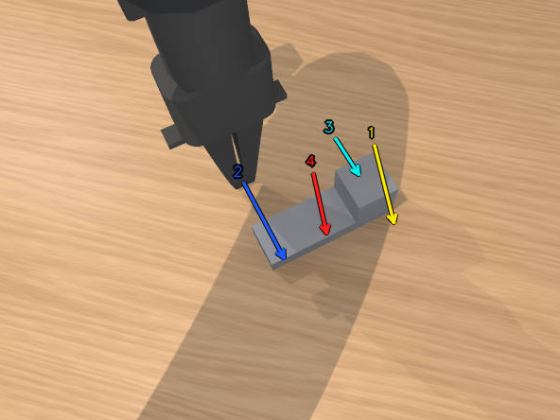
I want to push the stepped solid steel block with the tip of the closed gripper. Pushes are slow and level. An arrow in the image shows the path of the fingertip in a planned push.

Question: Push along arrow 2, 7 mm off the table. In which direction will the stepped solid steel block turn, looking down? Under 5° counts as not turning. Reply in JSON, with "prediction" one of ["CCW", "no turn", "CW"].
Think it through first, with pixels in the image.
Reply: The push goes from [243, 183] to [283, 258].
In the image, it goes mostly down.
The center of mass is at [337, 207]. Projected to the push's height, it's at [337, 212].
The push's line passes left of the center of mass.
Pushing down, left of the center of mass, turns it counterclockwise.
Answer: {"prediction": "CCW"}
